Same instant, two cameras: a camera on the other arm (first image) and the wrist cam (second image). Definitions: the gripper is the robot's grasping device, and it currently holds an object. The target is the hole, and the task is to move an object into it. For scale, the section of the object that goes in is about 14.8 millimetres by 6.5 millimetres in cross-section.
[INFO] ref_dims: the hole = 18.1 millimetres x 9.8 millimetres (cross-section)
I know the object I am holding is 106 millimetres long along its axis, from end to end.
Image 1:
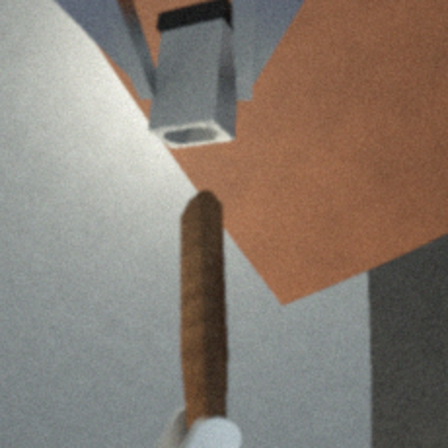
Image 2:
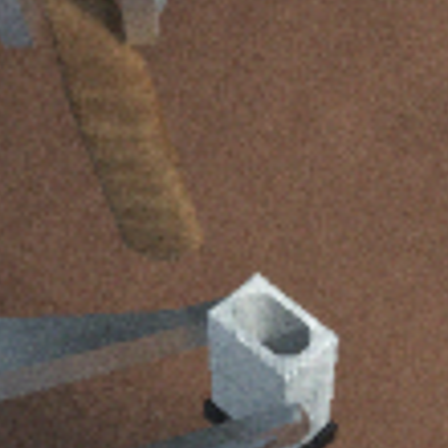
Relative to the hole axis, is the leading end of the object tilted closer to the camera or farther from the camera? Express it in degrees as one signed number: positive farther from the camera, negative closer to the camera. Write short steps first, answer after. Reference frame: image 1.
If it were straight, the object would be seen about 72° from end-on
It's seen about 63° from end-on
Its tail end leans 72 - 63 = 9° closer to the camera, so its leading end points farther from the camera
=> 9
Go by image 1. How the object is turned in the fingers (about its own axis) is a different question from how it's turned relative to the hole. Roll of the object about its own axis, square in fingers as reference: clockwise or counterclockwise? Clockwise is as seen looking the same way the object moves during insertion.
Clockwise
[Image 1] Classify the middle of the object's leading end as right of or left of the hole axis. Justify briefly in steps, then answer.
Leading end at (200, 197), hole at (191, 135)
Gap along the axis ≈ 25.1 mm
Pushed straight in, it lands at (207, 108)
Its miss has a component of 14.0 px right
Scale that way ≈ 3.52 px/mm
Offset = 14.0 / 3.52 = 4.0 mm
=> Right
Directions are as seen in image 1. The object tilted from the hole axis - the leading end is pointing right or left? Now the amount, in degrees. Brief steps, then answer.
Leading end at (200, 197)
50 mm back along its center line: (205, 401)
If it were straight, that would be at (187, 401)
The difference has a component of 16.7 px right
At about 4.54 px/mm, that's 16.7 / 4.54 = 3.7 mm
Its tail end leans asin(3.7 / 50) = 4° that way, so its leading end points left
=> 4 degrees left
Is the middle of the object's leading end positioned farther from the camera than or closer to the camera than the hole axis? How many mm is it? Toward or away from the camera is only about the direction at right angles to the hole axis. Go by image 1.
18.8 mm closer
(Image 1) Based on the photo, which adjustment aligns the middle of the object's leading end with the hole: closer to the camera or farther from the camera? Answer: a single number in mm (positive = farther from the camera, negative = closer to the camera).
18.8
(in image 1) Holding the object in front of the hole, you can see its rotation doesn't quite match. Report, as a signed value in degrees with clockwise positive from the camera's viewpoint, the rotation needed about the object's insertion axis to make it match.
+34 degrees
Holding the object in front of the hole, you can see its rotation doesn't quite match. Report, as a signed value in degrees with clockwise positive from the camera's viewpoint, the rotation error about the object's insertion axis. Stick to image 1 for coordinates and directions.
-34 degrees
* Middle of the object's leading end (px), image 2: (167, 251)
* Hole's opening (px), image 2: (272, 323)
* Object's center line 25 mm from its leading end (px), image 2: (133, 157)
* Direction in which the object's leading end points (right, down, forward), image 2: [0.20, 0.75, 0.62]
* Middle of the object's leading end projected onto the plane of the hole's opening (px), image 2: (175, 328)
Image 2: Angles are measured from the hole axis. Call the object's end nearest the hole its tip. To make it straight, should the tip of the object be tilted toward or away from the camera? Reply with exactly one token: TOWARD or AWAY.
AWAY
